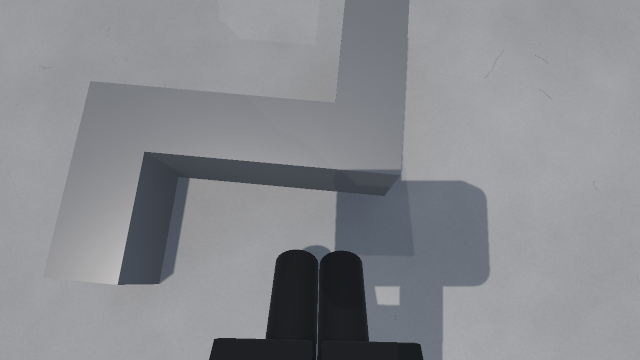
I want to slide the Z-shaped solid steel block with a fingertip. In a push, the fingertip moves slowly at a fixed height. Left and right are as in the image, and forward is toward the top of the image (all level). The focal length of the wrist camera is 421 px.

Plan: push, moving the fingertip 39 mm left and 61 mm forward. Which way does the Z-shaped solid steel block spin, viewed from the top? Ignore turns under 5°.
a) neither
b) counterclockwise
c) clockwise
a

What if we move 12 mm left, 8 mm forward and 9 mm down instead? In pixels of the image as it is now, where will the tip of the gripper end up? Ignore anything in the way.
(282, 237)

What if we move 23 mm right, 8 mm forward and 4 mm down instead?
(389, 237)

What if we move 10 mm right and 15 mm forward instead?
(349, 212)
